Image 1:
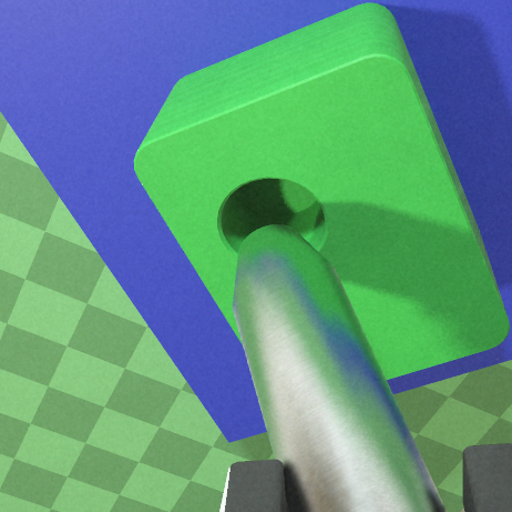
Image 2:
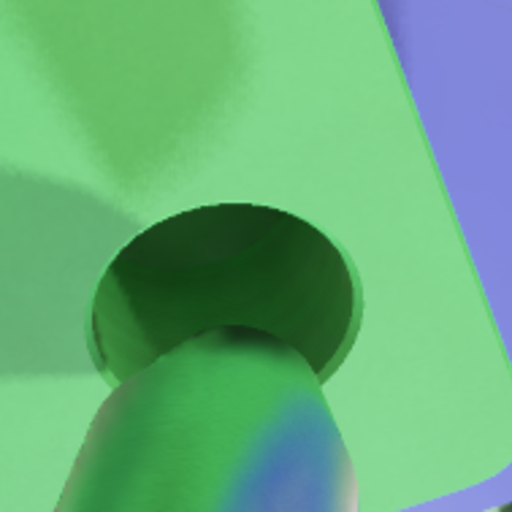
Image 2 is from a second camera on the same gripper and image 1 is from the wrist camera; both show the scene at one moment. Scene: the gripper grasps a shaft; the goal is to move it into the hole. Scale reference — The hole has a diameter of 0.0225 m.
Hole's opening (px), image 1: (272, 225)
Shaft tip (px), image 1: (269, 248)
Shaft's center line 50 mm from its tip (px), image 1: (359, 492)
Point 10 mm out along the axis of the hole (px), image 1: (268, 254)
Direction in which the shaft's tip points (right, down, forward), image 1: [-0.32, -0.54, 0.77]
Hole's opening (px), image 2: (224, 317)
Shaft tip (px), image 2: (242, 398)
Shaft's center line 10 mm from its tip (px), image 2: (222, 466)
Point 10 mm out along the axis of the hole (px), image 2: (247, 398)
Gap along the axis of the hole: 9 mm
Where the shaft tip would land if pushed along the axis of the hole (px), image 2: (221, 324)
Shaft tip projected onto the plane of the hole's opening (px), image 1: (273, 222)

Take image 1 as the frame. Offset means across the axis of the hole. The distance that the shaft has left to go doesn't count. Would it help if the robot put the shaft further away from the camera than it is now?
Yes

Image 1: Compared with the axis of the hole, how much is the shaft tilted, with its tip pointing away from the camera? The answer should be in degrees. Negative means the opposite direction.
-6.8

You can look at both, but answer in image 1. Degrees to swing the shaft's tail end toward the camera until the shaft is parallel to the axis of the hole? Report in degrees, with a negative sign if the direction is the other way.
6.8

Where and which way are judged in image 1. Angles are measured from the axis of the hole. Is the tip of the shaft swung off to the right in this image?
No.

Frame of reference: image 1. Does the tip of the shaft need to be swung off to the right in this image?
Yes.

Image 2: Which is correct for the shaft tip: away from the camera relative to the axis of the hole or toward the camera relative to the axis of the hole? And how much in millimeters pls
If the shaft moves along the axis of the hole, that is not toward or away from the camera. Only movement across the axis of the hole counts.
Away, 1 mm
